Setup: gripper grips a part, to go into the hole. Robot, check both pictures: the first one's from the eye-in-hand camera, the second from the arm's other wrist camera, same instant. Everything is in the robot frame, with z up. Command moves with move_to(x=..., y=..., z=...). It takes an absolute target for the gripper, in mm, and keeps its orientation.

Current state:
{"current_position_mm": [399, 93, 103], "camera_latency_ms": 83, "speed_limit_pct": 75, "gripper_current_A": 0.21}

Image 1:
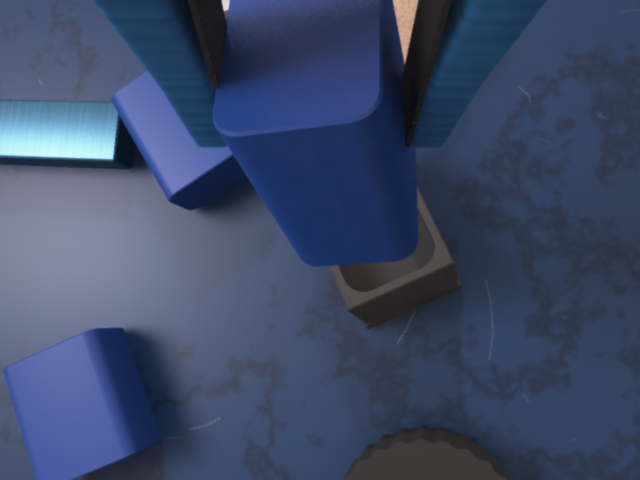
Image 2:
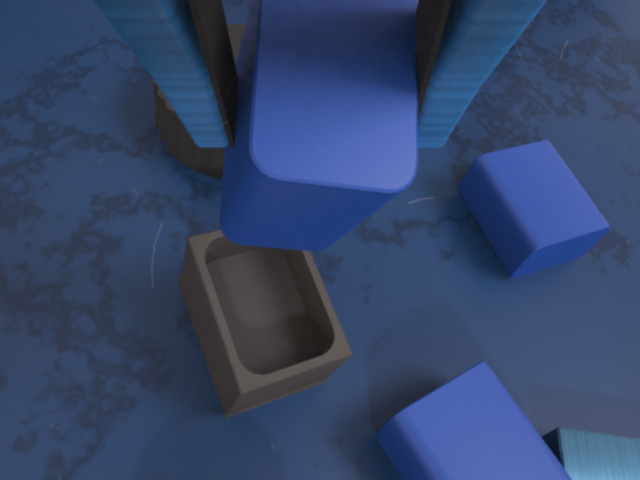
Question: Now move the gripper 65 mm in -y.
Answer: move_to(x=399, y=28, z=103)
